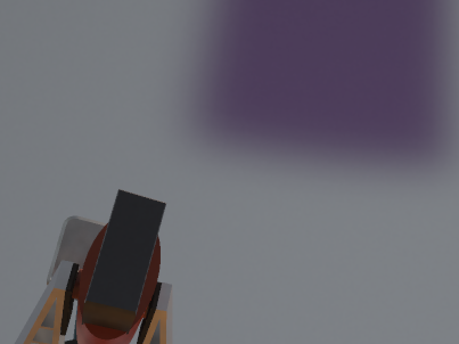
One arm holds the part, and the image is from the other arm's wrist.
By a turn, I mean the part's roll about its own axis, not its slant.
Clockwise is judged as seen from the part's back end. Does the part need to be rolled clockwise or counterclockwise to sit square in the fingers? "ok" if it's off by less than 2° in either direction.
ok

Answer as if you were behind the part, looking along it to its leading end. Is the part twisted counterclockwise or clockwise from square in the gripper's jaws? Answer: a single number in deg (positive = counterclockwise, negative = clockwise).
2
